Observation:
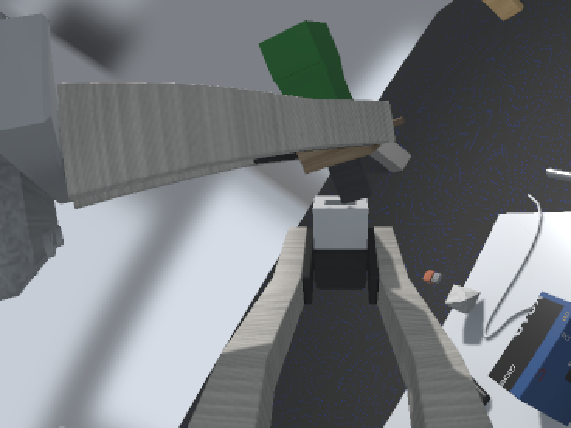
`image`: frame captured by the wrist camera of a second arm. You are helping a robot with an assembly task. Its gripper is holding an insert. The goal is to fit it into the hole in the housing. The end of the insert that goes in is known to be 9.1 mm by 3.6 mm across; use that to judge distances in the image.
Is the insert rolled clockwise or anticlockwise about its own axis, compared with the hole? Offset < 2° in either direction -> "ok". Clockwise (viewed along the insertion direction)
clockwise

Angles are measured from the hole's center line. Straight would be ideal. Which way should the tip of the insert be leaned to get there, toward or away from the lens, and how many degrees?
Away from the lens, 6°

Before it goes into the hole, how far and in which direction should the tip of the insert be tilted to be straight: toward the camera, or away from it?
6° away from the camera

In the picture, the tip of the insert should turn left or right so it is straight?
left

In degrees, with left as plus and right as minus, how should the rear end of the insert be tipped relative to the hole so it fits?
-21°

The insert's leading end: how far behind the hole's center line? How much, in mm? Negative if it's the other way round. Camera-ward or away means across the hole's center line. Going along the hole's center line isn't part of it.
-4.1

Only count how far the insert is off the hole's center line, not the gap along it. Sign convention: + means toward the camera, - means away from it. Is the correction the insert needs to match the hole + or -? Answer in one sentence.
The correction is -.

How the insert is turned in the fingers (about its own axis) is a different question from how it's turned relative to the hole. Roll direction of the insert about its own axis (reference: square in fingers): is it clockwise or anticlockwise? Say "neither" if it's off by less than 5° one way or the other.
anticlockwise

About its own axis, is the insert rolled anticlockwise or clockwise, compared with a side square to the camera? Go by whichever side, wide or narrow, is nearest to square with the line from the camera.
clockwise
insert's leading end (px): (358, 198)
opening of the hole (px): (340, 202)
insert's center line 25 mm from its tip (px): (326, 116)
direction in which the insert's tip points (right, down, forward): [0.35, 0.88, 0.32]
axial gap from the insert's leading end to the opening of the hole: 2.7 mm
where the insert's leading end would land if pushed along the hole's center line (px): (357, 207)
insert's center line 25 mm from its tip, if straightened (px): (359, 112)
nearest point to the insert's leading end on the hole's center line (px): (340, 193)
